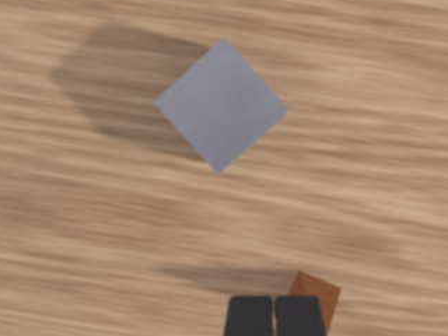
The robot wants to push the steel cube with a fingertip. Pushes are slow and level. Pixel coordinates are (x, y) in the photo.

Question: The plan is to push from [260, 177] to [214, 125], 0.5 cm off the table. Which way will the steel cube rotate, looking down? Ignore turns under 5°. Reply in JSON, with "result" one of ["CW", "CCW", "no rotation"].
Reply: {"result": "CW"}
